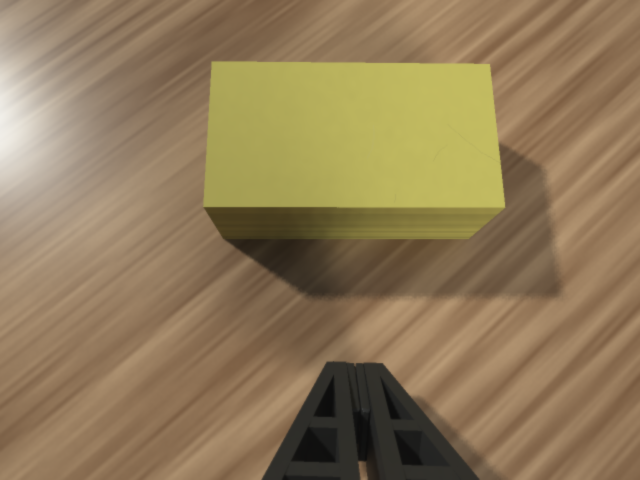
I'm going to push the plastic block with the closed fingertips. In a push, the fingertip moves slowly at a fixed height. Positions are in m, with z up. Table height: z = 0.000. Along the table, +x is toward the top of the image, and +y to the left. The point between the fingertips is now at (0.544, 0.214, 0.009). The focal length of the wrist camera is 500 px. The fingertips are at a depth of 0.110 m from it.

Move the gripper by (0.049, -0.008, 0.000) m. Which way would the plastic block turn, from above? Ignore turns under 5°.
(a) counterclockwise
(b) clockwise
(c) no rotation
a

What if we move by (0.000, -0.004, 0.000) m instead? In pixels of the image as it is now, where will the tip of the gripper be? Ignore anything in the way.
(370, 385)

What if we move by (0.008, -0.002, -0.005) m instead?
(358, 351)

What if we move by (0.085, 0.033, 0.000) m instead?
(222, 48)
